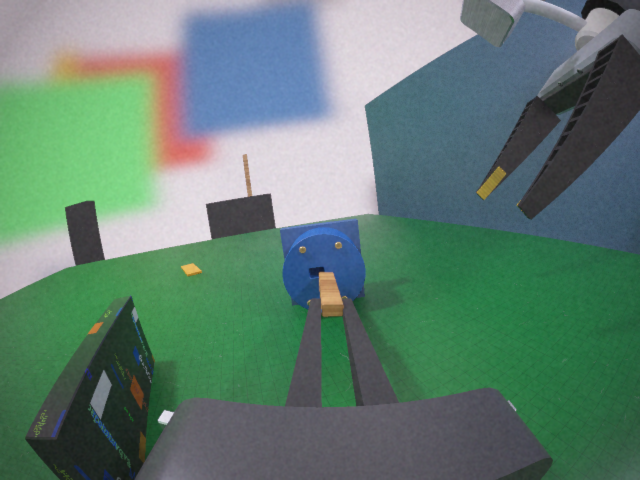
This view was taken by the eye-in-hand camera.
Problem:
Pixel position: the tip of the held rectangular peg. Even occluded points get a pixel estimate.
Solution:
[326, 277]

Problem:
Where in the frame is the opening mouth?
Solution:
[316, 272]

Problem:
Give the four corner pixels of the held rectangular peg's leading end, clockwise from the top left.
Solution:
[319, 273], [332, 272], [332, 281], [319, 281]

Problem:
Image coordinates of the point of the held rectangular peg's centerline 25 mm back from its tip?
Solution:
[327, 285]

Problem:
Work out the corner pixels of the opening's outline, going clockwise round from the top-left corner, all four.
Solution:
[308, 268], [323, 266], [325, 276], [309, 278]

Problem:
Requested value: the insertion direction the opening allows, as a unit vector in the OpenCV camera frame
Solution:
[0.00, -0.18, 0.98]

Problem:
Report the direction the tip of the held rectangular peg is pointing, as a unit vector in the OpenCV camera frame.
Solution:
[-0.03, -0.12, 0.99]

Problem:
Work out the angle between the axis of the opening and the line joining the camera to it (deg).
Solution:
17

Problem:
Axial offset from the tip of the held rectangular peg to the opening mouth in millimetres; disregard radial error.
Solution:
Can't tell exactly at this size: probably 0 to 22 mm. A closer look would help.

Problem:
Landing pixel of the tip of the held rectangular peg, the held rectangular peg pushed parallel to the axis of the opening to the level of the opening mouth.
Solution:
[326, 276]

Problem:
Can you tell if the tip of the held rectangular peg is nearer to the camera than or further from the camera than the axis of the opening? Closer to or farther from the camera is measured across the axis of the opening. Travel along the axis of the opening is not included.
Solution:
Further

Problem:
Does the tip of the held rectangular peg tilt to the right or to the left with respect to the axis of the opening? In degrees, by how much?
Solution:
2° left

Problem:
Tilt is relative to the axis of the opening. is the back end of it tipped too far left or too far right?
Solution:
right

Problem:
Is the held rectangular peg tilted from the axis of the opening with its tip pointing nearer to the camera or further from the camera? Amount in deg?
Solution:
4° further

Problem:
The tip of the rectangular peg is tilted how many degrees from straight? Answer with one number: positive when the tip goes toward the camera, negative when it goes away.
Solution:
-4°
